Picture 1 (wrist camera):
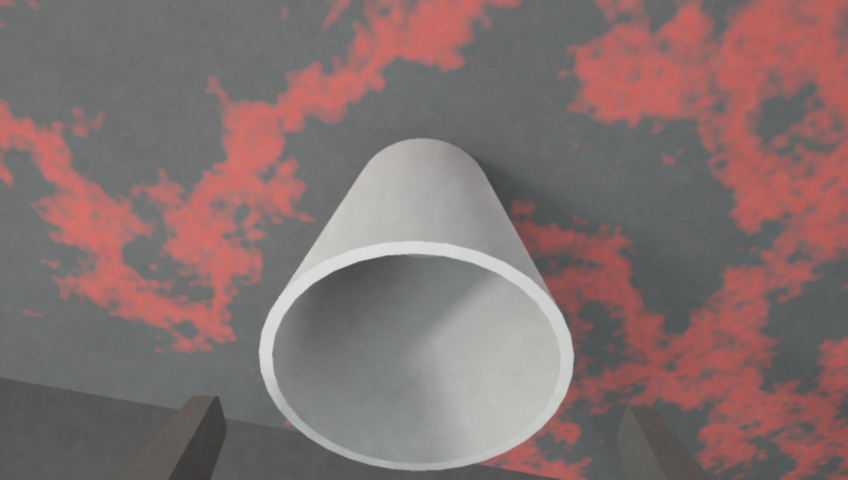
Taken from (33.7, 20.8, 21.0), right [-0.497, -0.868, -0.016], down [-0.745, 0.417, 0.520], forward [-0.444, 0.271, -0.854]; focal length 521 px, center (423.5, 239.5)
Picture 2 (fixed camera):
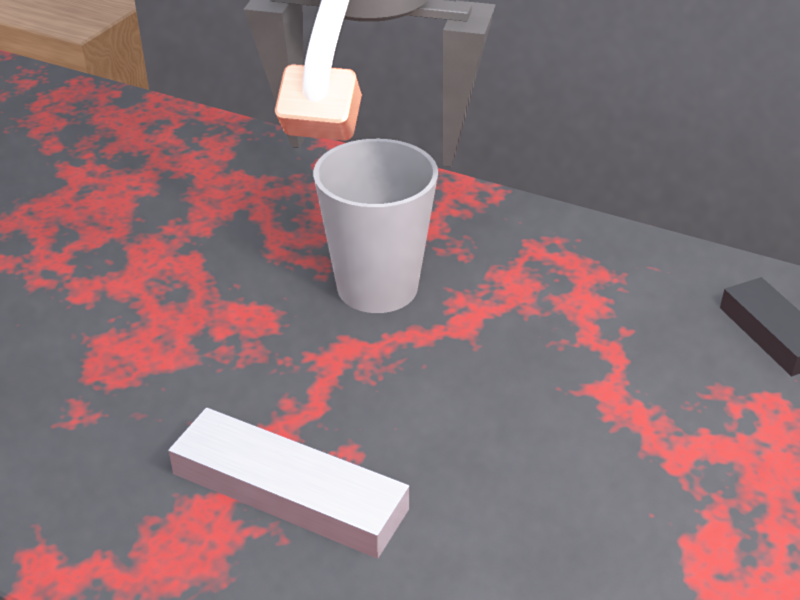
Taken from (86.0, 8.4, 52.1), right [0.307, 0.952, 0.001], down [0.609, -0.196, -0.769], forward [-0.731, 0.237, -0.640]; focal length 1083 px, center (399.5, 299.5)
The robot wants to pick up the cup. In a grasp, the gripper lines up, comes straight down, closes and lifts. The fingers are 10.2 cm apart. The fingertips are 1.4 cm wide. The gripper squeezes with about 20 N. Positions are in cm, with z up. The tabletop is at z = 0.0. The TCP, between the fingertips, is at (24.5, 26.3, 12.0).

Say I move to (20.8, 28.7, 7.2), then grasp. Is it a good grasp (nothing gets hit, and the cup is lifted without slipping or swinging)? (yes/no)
no
